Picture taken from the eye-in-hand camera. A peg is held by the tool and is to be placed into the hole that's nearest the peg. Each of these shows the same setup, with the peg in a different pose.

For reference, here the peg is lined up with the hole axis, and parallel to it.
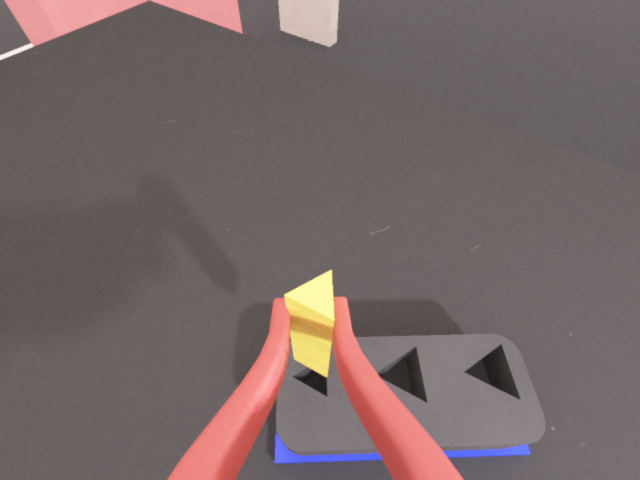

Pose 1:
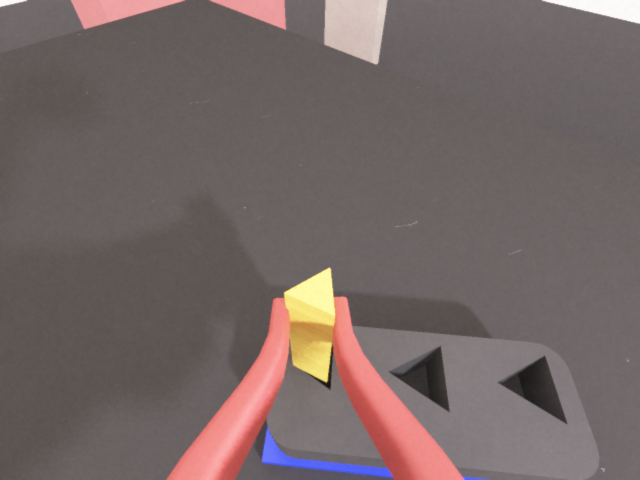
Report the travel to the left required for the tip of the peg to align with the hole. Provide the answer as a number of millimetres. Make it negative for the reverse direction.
-1.9

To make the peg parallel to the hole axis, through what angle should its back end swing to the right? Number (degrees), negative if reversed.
0

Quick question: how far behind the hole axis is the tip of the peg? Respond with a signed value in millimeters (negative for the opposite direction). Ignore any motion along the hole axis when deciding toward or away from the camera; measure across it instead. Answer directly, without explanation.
0.0
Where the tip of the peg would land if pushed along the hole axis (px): x=314, y=364
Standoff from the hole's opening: 1.2 mm

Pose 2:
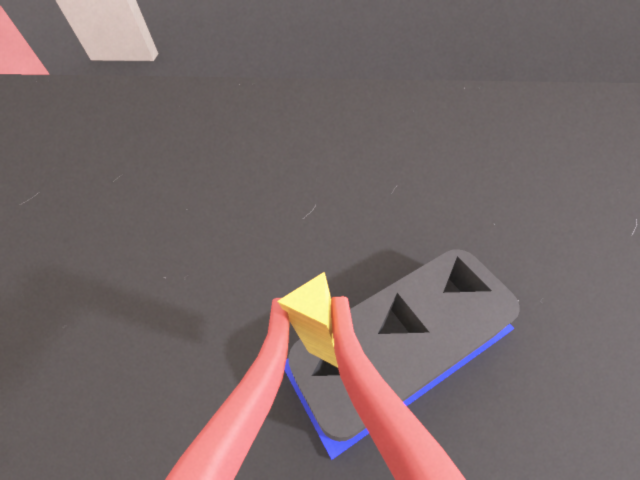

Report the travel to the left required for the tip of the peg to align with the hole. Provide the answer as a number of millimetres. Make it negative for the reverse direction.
-0.3

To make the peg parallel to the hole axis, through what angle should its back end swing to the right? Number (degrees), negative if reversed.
5

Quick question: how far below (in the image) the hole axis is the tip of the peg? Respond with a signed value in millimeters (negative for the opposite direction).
1.8
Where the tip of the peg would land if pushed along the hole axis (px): x=330, y=367

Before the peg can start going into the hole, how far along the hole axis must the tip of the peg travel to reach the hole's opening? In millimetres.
Unclear when looking along the axis: roughly 16 to 36 mm. A side view would help.

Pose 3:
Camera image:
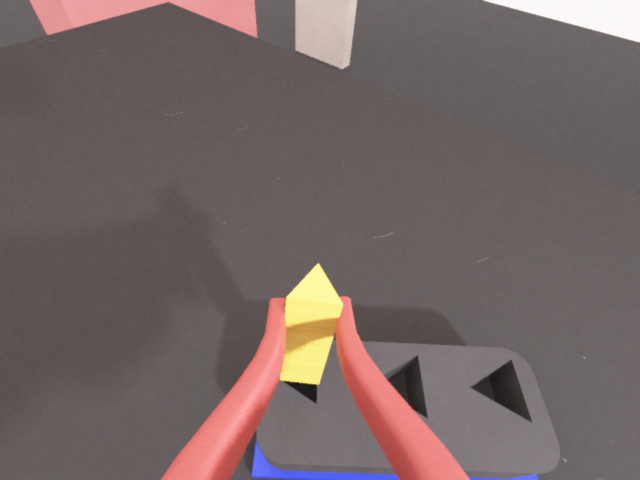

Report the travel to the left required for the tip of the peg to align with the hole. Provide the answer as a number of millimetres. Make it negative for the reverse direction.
-2.0

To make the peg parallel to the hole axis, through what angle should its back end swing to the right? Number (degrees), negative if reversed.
-3

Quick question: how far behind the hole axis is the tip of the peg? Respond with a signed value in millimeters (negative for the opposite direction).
-0.4
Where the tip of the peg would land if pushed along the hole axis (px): x=300, y=380
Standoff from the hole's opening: 13.4 mm

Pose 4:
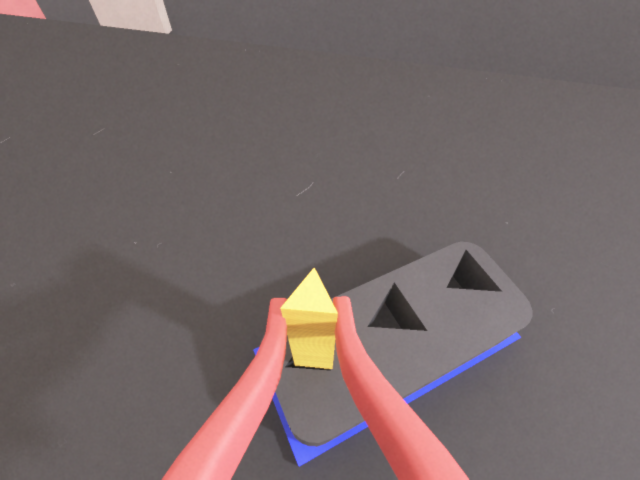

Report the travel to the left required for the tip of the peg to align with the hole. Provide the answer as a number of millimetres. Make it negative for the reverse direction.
2.7

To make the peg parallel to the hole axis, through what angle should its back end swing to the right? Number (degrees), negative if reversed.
2

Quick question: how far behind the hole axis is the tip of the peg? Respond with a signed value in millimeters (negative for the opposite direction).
-0.4
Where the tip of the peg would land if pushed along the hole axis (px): x=314, y=356
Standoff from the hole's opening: 0.5 mm

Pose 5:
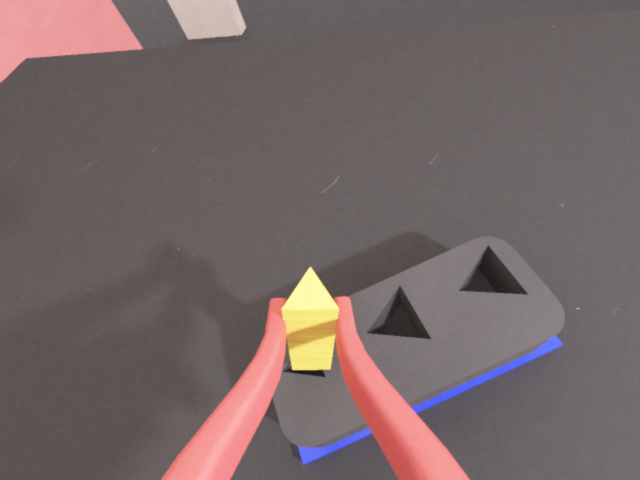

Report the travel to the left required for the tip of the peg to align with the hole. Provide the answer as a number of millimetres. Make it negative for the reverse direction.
3.9

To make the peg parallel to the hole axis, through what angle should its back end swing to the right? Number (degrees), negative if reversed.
-13

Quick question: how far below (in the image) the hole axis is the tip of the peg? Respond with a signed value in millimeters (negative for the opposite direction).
0.2
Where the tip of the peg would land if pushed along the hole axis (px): x=313, y=360
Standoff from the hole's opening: 4.8 mm
